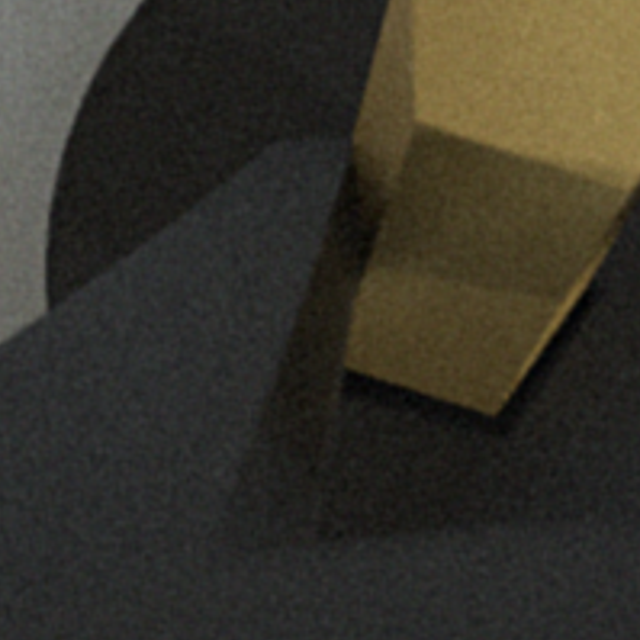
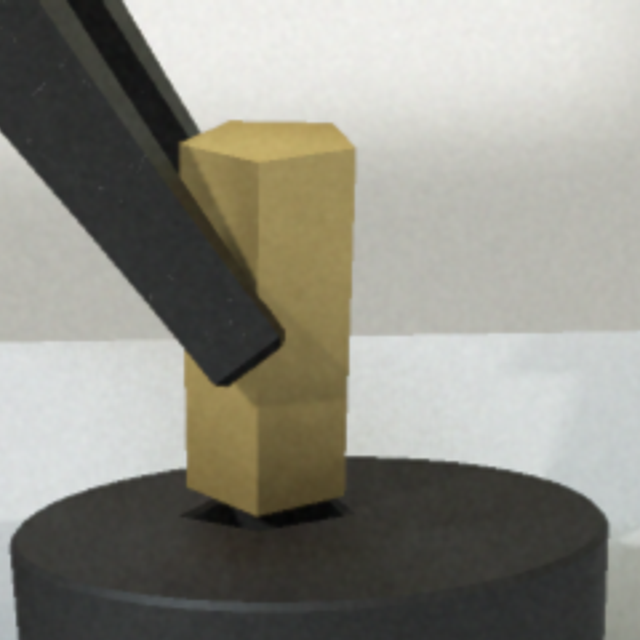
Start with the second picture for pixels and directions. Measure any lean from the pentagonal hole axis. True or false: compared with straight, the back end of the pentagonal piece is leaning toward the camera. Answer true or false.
true
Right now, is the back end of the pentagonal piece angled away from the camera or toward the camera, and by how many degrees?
Toward the camera, 12 degrees
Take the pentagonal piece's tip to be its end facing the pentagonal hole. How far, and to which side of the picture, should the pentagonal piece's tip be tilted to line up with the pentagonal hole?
2° to the right
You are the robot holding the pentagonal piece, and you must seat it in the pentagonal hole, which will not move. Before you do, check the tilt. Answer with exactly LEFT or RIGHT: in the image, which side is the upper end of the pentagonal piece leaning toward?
RIGHT
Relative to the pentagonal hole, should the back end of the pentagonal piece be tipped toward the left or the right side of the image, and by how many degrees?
Toward the left side, 2 degrees
